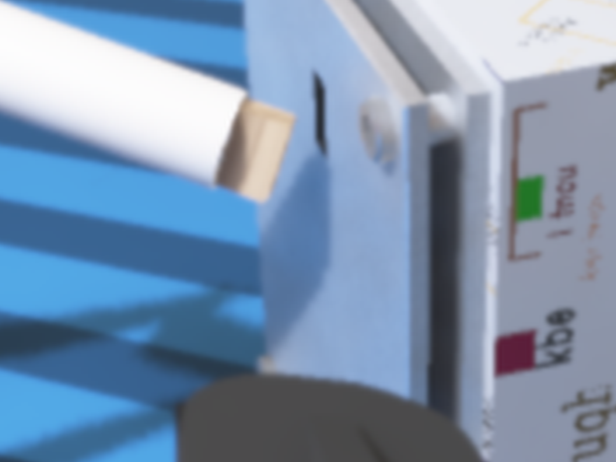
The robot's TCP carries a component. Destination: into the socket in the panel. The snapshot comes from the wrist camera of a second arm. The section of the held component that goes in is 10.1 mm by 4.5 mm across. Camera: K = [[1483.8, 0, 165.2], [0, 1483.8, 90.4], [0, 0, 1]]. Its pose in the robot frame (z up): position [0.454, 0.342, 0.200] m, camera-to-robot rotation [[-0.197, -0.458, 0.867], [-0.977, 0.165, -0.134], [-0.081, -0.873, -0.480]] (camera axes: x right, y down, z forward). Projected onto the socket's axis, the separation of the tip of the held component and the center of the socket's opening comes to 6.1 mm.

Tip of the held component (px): (281, 159)
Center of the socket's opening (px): (320, 113)
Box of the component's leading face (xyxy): [265, 117, 296, 201]
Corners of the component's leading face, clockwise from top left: (296, 117), (273, 188), (265, 201), (289, 129)
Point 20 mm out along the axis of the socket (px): (156, 142)
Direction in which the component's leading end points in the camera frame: [0.93, 0.34, -0.17]
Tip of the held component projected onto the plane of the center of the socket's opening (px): (331, 150)
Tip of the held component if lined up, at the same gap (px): (270, 122)
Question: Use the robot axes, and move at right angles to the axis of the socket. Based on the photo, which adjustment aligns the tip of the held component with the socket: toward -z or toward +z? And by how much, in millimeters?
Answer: 2.7 mm +z
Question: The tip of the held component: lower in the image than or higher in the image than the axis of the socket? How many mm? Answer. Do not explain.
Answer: 4.6 mm lower
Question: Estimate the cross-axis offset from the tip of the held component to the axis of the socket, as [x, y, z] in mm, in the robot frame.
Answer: [4.3, 0.0, 2.7]
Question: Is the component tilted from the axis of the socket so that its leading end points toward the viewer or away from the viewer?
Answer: Toward
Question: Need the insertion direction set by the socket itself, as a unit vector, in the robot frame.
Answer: [0.00, -1.00, 0.00]
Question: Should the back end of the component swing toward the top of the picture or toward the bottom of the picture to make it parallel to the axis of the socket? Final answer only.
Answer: Down
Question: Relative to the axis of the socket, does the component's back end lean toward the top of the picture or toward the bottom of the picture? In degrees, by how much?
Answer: 30 degrees up
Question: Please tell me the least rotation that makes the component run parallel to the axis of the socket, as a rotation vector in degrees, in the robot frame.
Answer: [-17, 0, 30]
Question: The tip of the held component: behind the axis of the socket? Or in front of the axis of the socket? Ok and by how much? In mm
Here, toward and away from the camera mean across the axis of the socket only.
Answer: 2.2 mm in front
